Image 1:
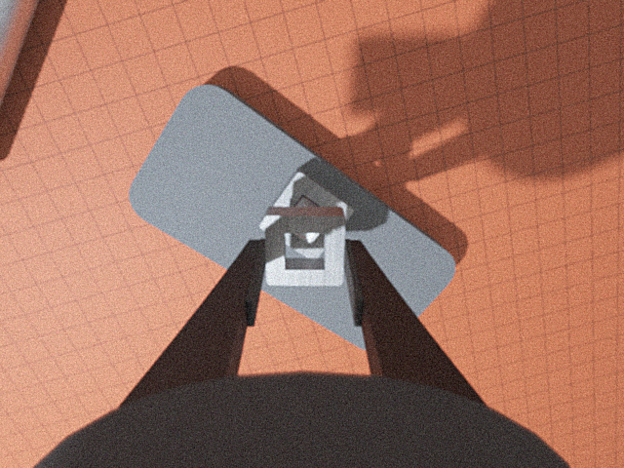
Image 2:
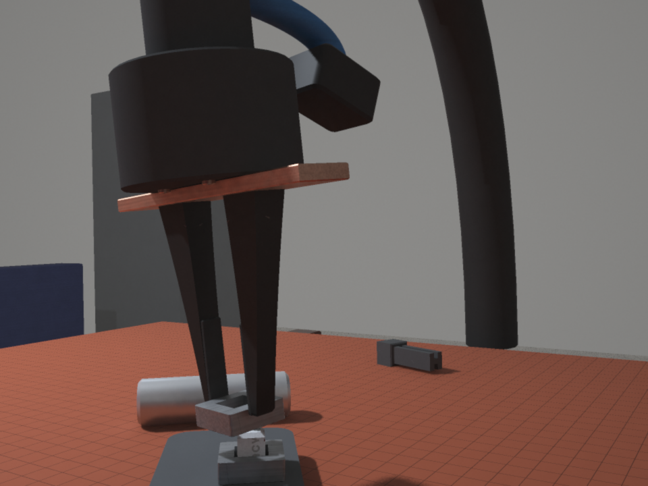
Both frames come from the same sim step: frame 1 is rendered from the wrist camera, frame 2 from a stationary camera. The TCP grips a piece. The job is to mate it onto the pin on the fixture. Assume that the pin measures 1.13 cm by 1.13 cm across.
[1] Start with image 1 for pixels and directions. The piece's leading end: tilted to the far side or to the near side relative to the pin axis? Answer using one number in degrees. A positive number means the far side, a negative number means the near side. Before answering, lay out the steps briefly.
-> If it were straight, the piece would be seen about 22° from end-on
It's seen about 27° from end-on
Its tail end leans 27 - 22 = 5° to the far side, so its leading end points to the near side
Final answer: -5
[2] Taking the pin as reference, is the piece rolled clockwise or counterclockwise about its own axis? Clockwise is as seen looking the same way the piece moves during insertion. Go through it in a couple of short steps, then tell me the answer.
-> Across its leading end, its midline runs from (267, 240) to (341, 240)
Matched to the pin, that would run from (274, 220) to (334, 259)
So it's rolled about 36° counterclockwise
Final answer: Counterclockwise
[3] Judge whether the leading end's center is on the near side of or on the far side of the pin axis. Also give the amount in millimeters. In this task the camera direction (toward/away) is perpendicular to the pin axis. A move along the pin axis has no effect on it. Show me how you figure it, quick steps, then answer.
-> Image 1: leading end at (304, 240), pin at (307, 226)
Image 2: leading end at (240, 422), pin at (251, 429)
Let g be the gap along the axis, d the offset away from image 1's camera, and s the offset to the right in image 1
s ≈ -1.7 mm
In image 1 it looks 4.9 mm out along the axis: 0.35 g + 0.94 d + 0.02 s = 4.9
In image 2 it looks 3.0 mm out along the axis: 0.96 g - 0.19 d - 0.21 s = 3.0
Solving: g = 3.5 mm, d = 3.9 mm
Final answer: Far side, 3.9 mm
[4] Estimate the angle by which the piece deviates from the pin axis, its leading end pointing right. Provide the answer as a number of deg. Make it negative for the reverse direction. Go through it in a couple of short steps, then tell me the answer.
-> Leading end at (304, 240)
10 mm back along its center line: (304, 254)
If it were straight, that would be at (306, 251)
The difference has a component of 1.5 px left
At about 2.98 px/mm, that's 1.5 / 2.98 = 0.5 mm
Its tail end leans asin(0.5 / 10) = 3° that way, so its leading end points right
Final answer: 3
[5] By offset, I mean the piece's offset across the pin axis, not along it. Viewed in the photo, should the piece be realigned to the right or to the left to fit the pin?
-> Right
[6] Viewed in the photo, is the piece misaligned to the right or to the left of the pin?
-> Left
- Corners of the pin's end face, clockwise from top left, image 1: (305, 212), (322, 223), (310, 240), (293, 228)
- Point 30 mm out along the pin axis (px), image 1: (312, 261)
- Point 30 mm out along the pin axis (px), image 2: (249, 357)
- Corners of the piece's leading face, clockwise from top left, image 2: (195, 426), (248, 409), (286, 418), (232, 437)
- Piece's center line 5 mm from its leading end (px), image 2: (239, 410)
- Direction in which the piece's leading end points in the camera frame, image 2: [0.10, 0.99, 0.03]
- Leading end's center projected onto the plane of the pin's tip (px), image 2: (241, 431)
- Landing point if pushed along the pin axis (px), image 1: (304, 237)
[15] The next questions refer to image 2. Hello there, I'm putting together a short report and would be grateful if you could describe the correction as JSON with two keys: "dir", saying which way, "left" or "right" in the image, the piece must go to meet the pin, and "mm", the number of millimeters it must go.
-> {"dir": "right", "mm": 4.1}
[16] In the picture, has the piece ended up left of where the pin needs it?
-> Yes
